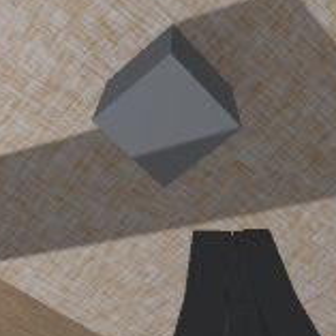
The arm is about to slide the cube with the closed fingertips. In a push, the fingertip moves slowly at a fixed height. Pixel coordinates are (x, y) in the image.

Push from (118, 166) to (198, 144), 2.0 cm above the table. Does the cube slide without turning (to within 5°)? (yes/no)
no
